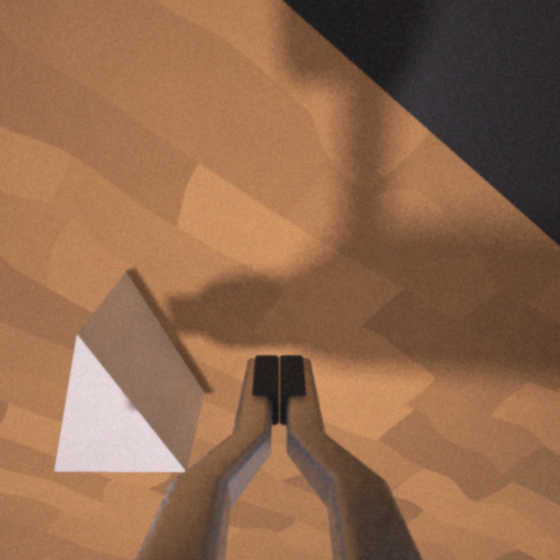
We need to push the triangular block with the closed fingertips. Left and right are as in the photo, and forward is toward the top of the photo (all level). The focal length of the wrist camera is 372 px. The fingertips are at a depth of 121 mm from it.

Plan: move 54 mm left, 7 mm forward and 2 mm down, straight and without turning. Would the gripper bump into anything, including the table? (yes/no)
yes

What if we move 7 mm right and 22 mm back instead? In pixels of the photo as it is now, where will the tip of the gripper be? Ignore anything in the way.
(299, 418)

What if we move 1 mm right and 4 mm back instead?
(280, 379)

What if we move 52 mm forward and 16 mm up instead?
(278, 246)
